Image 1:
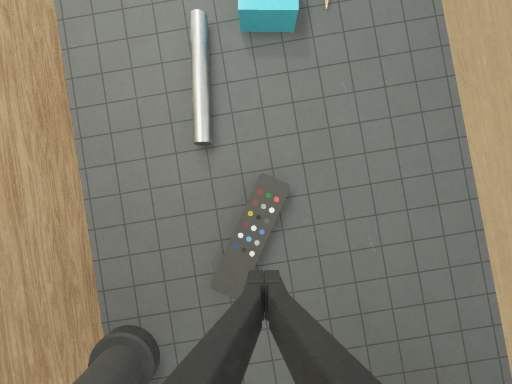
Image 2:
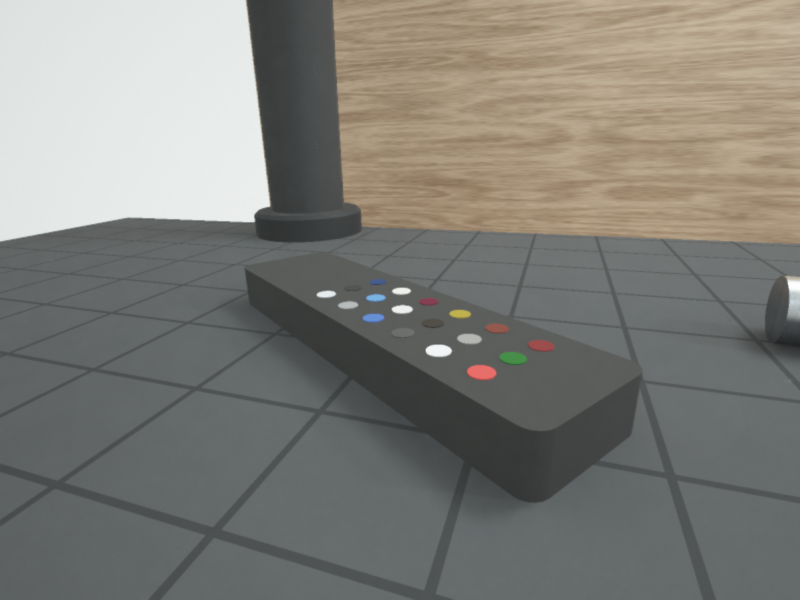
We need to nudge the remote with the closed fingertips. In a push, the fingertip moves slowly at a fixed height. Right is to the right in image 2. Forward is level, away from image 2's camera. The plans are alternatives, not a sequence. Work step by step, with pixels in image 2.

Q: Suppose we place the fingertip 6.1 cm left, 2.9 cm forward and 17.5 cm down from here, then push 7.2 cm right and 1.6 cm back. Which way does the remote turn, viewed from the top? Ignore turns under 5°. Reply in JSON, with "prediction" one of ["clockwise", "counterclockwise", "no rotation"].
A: Center of mass: (382, 323)
Path: (221, 315) to (399, 327)
The line of the push goes through the center of mass.
The fingertip meets that side 50° from head-on, so it slides along it, and the force ends up left of the center of mass.
That turns it clockwise.
Answer: {"prediction": "clockwise"}

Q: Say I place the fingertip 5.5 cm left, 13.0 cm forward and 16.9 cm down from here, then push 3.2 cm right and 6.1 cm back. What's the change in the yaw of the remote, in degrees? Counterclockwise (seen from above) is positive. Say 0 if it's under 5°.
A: Center of mass: (382, 323)
Path: (291, 246) to (327, 272)
The line of the push goes through the center of mass.
That leaves almost no lever to turn it.
Answer: 0

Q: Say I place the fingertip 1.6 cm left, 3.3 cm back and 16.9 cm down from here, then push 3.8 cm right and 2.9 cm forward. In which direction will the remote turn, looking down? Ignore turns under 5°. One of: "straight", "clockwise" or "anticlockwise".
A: Center of mass: (382, 323)
Path: (296, 376) to (429, 330)
Looking along the push, its line passes 2.4 cm right of the center of mass.
Pushing on the right turns it counterclockwise.
Answer: anticlockwise

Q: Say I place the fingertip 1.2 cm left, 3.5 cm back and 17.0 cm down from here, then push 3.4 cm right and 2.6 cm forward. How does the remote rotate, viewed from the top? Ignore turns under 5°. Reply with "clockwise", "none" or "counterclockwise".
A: Center of mass: (382, 323)
Path: (310, 380) to (429, 338)
Looking along the push, its line passes 2.8 cm right of the center of mass.
Pushing on the right turns it counterclockwise.
Answer: counterclockwise

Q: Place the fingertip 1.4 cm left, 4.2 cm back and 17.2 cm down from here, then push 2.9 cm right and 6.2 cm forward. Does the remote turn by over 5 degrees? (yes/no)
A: Center of mass: (382, 323)
Path: (297, 403) to (407, 312)
Looking along the push, its line passes 0.6 cm right of the center of mass.
Pushing on the right turns it counterclockwise.
Answer: yes
